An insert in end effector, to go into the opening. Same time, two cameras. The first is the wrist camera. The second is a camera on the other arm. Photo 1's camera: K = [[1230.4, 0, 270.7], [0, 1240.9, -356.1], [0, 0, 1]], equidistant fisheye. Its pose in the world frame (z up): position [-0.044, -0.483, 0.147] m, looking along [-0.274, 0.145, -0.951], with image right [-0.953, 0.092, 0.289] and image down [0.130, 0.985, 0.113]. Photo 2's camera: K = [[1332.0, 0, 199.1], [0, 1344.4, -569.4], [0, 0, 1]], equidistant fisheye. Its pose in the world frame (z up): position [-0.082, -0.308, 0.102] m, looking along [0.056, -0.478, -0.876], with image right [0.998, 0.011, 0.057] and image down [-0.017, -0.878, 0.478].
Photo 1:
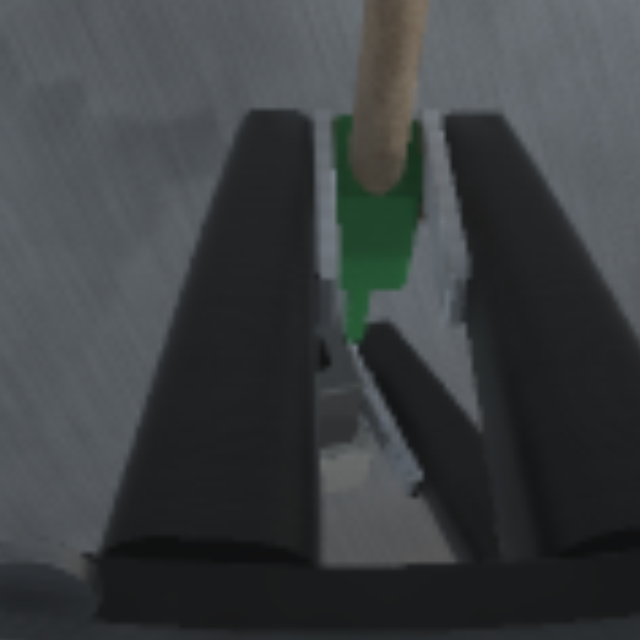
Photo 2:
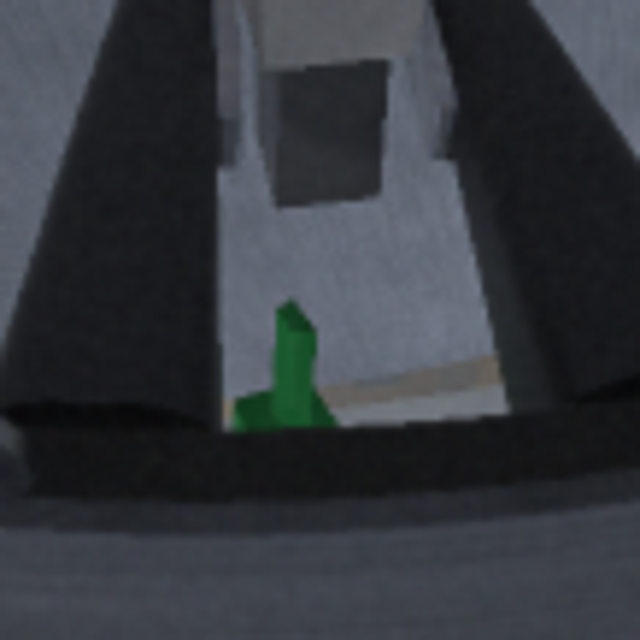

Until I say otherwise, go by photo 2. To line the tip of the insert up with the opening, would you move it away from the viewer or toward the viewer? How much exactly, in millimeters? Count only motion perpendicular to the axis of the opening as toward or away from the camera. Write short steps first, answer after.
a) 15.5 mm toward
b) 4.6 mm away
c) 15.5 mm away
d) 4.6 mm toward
Photo 2: tip at (294, 317), opening at (314, 165)
Photo 1: tip at (353, 325), opening at (315, 352)
Let g be the gap along the axis, d the offset away from photo 2's camera, and s the offset to the right in photo 2
s ≈ -0.9 mm
In photo 2 it looks 12.1 mm out along the axis: 0.78 g - 0.63 d = 12.1
In photo 1 it looks 2.9 mm out along the axis: 0.49 g + 0.73 d - 0.47 s = 2.9
Solving: g = 11.8 mm, d = -4.6 mm
Answer: b
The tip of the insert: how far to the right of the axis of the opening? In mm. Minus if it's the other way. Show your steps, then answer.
Tip at (294, 317), opening at (314, 165)
Gap along the axis ≈ 11.9 mm
Pushed straight in, it lands at (300, 204)
Its miss has a component of 12.6 px to the left
Scale that way ≈ 13.9 px/mm
Offset = 12.6 / 13.9 = 0.9 mm
Answer: -0.9
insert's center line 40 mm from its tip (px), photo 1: (392, 34)
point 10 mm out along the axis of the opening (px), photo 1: (320, 303)
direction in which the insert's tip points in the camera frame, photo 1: [-0.02, 0.88, 0.47]
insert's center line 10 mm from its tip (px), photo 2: (290, 399)
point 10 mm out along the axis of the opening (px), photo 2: (309, 261)
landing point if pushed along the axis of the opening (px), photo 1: (345, 383)
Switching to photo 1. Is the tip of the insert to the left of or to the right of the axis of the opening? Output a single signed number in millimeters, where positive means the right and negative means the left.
3.3
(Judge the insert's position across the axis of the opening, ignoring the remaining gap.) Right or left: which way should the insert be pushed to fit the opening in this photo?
It should be pushed to the left.
